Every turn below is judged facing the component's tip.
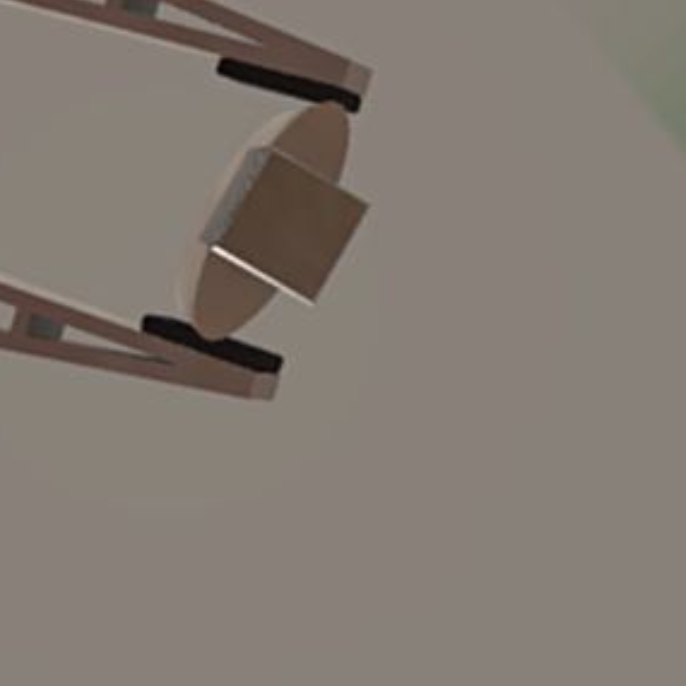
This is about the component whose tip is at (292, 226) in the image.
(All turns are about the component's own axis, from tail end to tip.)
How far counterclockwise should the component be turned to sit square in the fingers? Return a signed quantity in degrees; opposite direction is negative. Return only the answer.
+13.6
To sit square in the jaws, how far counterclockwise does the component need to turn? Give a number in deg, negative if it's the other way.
+13.6
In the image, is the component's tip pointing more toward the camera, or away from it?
Toward
